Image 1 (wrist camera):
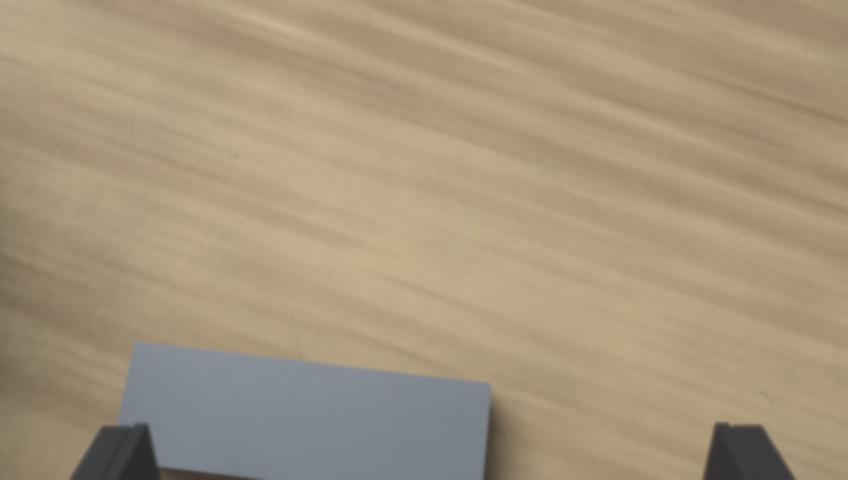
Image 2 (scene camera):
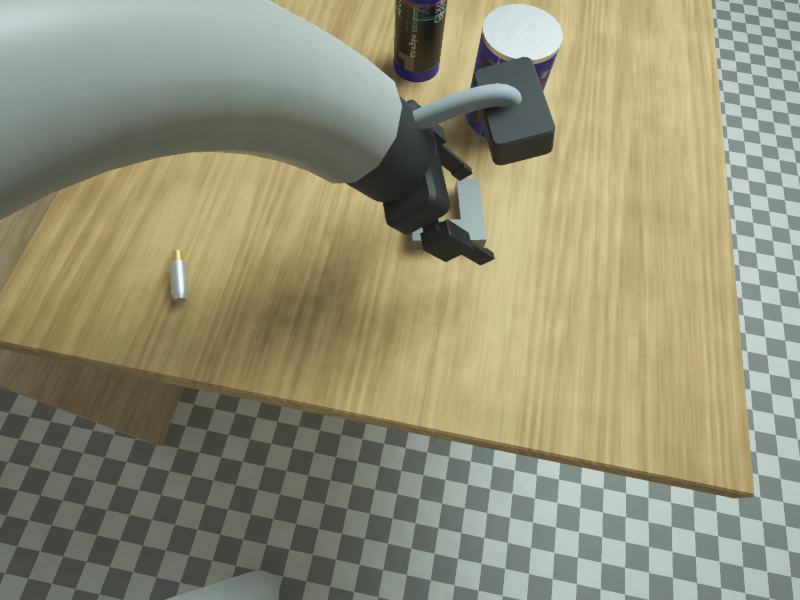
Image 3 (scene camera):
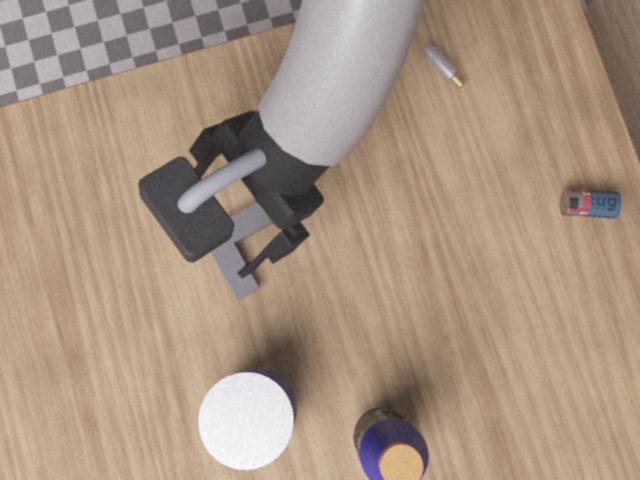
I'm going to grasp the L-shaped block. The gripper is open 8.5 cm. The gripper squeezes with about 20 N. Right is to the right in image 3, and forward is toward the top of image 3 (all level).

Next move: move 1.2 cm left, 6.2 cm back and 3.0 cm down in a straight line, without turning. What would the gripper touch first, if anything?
Nothing
